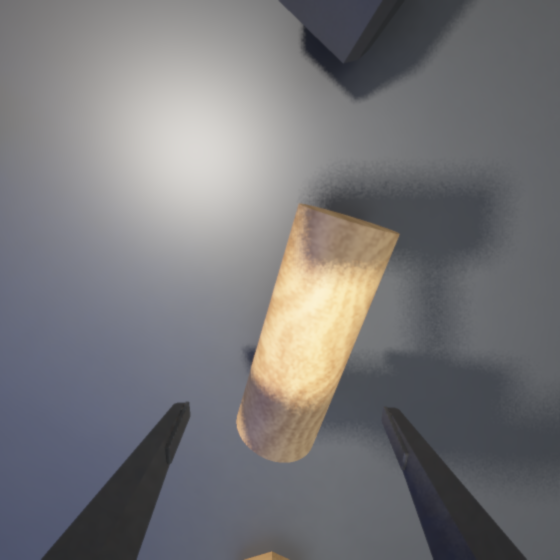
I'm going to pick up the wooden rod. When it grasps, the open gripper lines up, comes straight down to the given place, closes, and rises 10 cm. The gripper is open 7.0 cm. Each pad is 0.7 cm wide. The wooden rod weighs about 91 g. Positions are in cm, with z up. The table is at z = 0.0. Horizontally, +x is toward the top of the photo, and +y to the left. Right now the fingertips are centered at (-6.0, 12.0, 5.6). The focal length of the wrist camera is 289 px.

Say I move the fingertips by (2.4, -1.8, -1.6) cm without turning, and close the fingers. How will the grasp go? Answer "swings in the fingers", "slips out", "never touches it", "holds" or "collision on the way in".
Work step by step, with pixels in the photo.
Open fingertips: (243, 329) and (422, 332)
Their height above the table: 3.9 cm
Way in: clear.
The fingers overlap it by 0.2 cm from their tips.
They meet a corner or a slope.
That's too steep for friction to hold.
Answer: slips out
